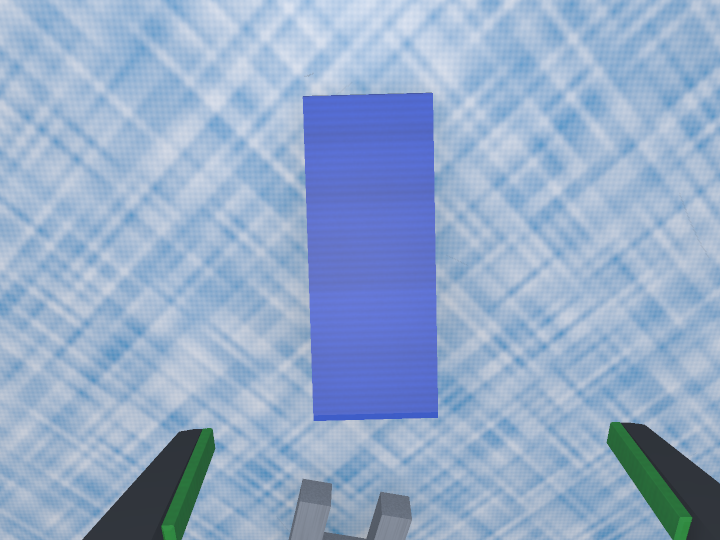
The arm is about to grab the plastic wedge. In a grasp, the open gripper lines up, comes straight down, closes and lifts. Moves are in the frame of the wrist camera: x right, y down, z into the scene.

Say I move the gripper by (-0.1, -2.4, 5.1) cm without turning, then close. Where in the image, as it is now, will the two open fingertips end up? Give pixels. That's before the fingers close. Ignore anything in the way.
(260, 297) and (519, 293)

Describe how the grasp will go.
It's held firmly, and lifts cleanly.

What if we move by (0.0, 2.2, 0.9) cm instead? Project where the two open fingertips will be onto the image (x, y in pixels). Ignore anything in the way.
(226, 531) and (587, 525)

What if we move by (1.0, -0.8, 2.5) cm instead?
(285, 372) and (598, 367)

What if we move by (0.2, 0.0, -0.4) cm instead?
(218, 444) and (628, 438)
